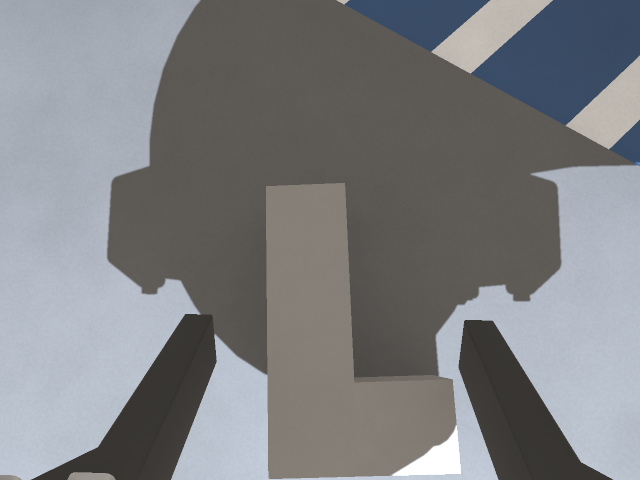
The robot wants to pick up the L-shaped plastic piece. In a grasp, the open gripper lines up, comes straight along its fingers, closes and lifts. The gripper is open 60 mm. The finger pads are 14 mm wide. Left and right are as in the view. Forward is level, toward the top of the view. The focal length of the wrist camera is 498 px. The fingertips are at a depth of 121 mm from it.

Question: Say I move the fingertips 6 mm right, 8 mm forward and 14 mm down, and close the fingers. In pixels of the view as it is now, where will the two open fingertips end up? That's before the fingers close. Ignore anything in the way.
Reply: (248, 312) and (467, 316)

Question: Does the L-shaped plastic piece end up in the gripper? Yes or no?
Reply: Yes

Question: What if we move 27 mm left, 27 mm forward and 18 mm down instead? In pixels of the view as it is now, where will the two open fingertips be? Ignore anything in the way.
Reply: (143, 248) and (346, 251)

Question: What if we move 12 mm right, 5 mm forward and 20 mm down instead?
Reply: (274, 323) and (485, 327)
